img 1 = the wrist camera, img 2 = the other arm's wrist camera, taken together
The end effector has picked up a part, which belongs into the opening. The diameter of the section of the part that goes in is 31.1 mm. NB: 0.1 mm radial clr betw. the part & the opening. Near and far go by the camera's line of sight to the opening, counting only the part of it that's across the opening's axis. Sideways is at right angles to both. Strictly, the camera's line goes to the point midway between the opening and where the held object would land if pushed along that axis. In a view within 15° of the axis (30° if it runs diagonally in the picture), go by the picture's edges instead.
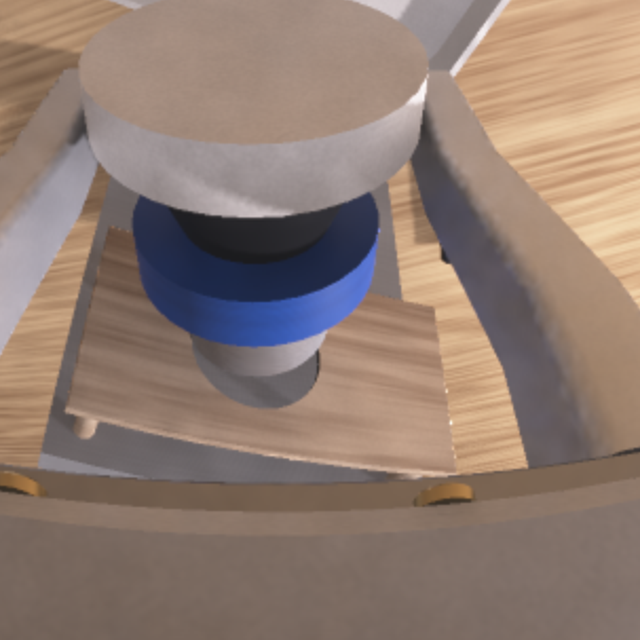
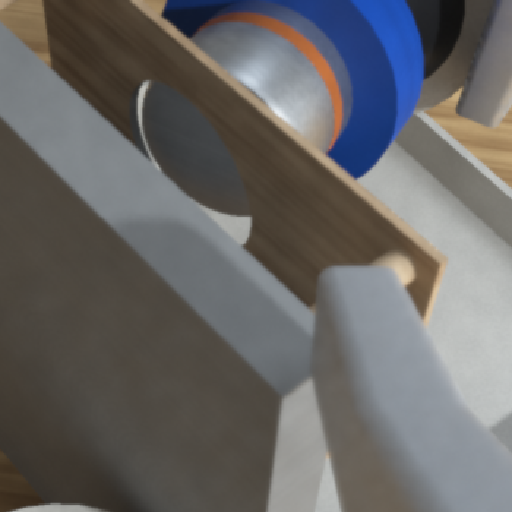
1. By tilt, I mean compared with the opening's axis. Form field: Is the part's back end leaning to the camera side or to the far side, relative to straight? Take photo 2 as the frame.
The back end leans 18° to the far side.
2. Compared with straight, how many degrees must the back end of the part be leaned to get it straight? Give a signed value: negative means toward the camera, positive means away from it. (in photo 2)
-18°
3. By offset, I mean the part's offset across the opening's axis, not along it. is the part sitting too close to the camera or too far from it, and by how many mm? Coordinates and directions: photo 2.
too far from the camera, 2.9 mm
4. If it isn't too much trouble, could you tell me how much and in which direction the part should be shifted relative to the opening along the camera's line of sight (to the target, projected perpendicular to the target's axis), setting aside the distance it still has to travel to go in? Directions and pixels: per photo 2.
2.9 mm toward the camera
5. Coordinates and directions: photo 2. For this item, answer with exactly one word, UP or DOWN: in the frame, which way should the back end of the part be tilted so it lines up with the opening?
DOWN
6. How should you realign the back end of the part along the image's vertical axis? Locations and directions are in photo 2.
Tilt it down
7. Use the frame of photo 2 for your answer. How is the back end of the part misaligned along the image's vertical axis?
Tilted up
